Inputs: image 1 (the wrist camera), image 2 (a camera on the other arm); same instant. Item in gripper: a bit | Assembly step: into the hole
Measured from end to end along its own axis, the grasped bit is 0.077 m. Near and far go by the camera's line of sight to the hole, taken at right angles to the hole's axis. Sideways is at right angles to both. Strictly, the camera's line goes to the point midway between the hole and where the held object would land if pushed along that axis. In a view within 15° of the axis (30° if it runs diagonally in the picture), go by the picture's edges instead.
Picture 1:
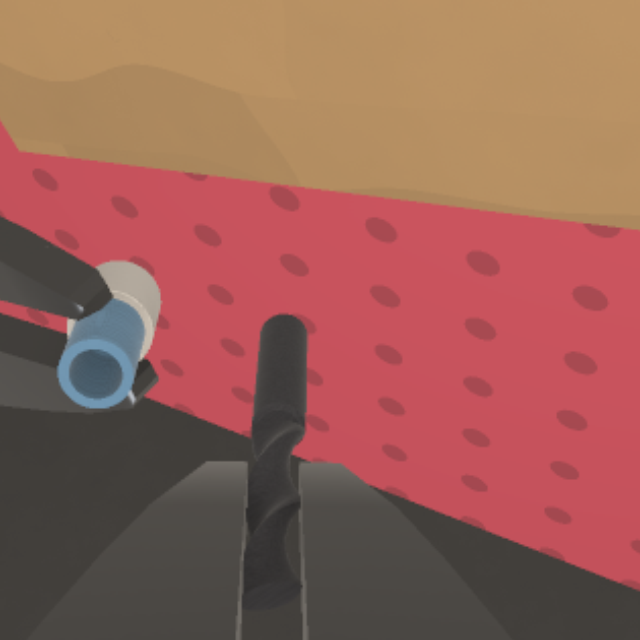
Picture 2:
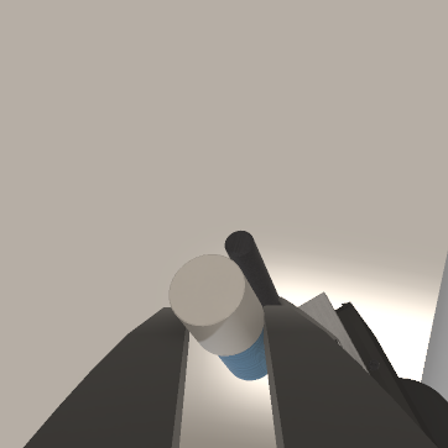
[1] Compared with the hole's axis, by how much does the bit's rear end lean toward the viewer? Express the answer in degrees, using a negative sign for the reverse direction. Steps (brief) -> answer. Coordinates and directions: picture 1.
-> If it were straight, the bit would be seen about 22° from end-on
It's seen about 24° from end-on
Its rear end leans 24 - 22 = 2° away from the viewer, so its leading end points toward the viewer
Final answer: -2

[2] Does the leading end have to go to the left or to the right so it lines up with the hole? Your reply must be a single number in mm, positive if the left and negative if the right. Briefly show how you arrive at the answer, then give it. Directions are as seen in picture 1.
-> Leading end at (283, 333), hole at (95, 374)
Gap along the axis ≈ 3.0 mm
Pushed straight in, it lands at (284, 327)
Its miss has a component of 177.0 px to the right
Scale that way ≈ 5.89 px/mm
Offset = 177.0 / 5.89 = 30.1 mm
Final answer: 30.1

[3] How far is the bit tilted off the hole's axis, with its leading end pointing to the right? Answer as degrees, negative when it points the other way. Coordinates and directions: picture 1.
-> 1

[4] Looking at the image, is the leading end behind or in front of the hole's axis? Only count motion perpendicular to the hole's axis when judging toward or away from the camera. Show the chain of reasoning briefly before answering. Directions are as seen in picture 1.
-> Picture 1: leading end at (283, 333), hole at (95, 374)
Picture 2: leading end at (238, 241), hole at (251, 354)
Let g be the gap along the axis, d the offset away from picture 1's camera, and s the offset to the right in picture 1
s ≈ 30.1 mm
In picture 1 it looks -16.2 mm out along the axis: 0.42 g + 0.9 d - 0.14 s = -16.2
In picture 2 it looks 14.0 mm across the axis (right is positive): -1.0 d - 0.02 s = 14.0
Solving: g = 2.8 mm, d = -14.6 mm
Final answer: In front

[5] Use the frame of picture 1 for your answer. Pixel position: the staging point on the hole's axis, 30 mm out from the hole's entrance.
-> (70, 452)

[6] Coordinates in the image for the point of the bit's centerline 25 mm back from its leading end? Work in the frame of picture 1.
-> (280, 400)

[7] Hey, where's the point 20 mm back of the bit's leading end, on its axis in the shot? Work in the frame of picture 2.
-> (255, 277)

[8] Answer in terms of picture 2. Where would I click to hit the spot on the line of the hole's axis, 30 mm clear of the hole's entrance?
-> (279, 394)

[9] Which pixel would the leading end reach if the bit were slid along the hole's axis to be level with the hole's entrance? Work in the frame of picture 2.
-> (235, 236)
